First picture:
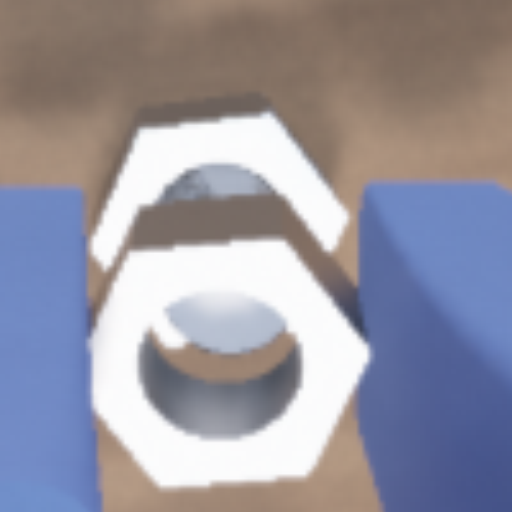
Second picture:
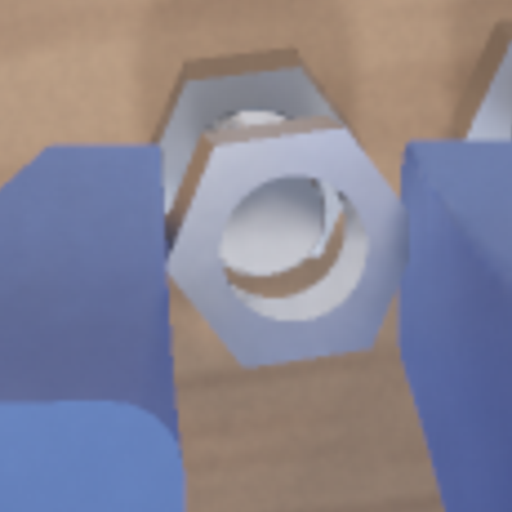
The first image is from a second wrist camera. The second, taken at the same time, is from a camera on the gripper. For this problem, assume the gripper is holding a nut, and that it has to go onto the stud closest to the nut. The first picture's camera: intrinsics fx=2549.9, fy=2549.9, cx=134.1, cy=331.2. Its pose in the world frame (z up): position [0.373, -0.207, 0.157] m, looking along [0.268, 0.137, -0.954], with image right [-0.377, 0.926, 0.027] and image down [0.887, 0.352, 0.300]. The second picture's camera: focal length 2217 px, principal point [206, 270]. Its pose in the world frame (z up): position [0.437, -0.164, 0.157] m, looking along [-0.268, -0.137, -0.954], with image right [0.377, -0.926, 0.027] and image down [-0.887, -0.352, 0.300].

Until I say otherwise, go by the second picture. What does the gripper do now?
Tilt the nut's back end 6.4 deg left and 5.9 deg farther from the camera, pivoting on its leading end. Shift the nut 1 mm left. Then slide it straight on.
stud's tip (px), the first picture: [231, 287]
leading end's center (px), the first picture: [224, 310]
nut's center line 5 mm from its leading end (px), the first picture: [221, 350]
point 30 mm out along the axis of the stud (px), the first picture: [276, 490]
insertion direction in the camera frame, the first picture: [-0.03, -0.30, 0.95]
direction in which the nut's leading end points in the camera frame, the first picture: [0.06, -0.41, 0.91]
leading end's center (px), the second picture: [276, 229]
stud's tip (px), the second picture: [263, 216]
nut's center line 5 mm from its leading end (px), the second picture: [289, 243]
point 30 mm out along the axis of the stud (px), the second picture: [295, 389]
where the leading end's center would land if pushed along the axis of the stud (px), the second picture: [273, 213]
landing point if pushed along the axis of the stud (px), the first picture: [220, 291]
